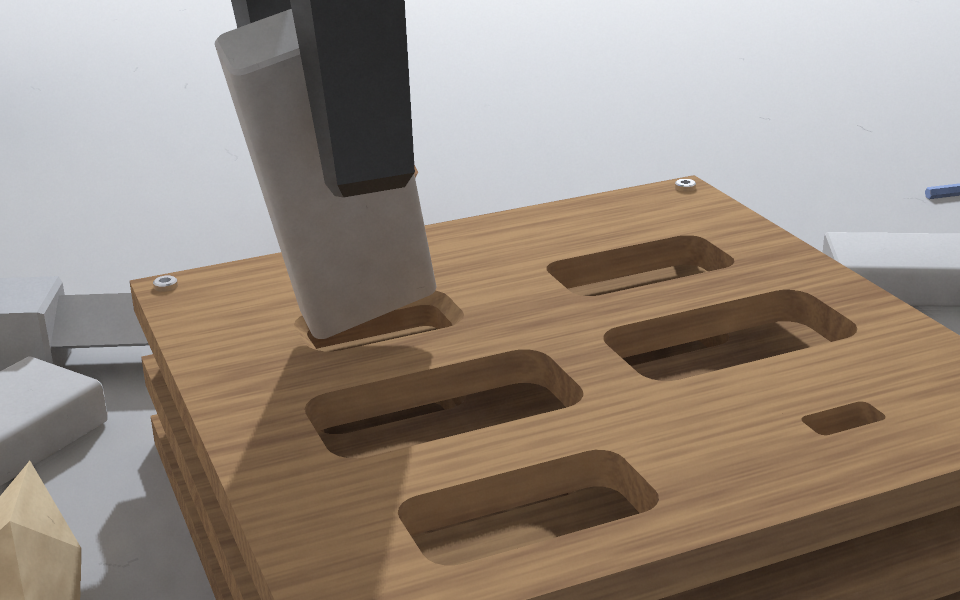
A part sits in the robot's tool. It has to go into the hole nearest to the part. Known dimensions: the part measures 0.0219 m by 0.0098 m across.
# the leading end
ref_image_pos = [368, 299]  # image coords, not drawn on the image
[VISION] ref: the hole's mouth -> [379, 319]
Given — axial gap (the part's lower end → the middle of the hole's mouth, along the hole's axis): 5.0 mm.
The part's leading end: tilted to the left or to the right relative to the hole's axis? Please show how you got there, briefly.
Leading end at [368, 299]
20 mm back along its center line: [346, 214]
If it were straight, that would be at [360, 185]
The difference has a component of 15.8 px to the left
At about 6.45 px/mm, that's 15.8 / 6.45 = 2.4 mm
Its upper end leans asin(2.4 / 20) = 7° that way, so its leading end points to the right
So: Right
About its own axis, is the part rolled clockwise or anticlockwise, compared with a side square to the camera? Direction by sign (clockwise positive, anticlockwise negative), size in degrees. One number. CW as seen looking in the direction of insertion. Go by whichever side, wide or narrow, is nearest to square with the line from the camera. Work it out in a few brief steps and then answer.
Across its leading end, its midline runs from [309, 323] to [425, 275]
Square to the camera, that would run from [307, 314] to [429, 283]
So it's rolled about 11° anticlockwise
So: -11
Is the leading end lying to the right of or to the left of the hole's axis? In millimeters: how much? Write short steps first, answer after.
Leading end at [368, 299], hole at [379, 319]
Gap along the axis ≈ 5.0 mm
Pushed straight in, it lands at [370, 325]
Its miss has a component of 9.6 px to the left
Scale that way ≈ 6.0 px/mm
Offset = 9.6 / 6.0 = 1.6 mm
So: Left, 1.6 mm
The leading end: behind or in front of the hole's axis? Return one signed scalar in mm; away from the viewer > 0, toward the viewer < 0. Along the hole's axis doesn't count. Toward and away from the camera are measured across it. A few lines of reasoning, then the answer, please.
Leading end at [368, 299], hole at [379, 319]
Gap along the axis ≈ 5.0 mm
Pushed straight in, it lands at [370, 325]
Its miss has a component of 6.1 px toward the viewer
Scale that way ≈ 2.72 px/mm
Offset = 6.1 / 2.72 = 2.2 mm
So: -2.2
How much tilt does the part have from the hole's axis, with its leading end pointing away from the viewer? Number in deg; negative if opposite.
22
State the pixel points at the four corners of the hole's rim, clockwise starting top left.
[301, 319], [432, 292], [457, 319], [322, 348]
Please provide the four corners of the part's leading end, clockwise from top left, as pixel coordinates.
[301, 305], [415, 258], [435, 292], [318, 341]
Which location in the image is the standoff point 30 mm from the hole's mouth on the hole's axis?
[368, 150]
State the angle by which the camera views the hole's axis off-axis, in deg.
63°
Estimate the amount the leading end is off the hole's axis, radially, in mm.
2.8 mm
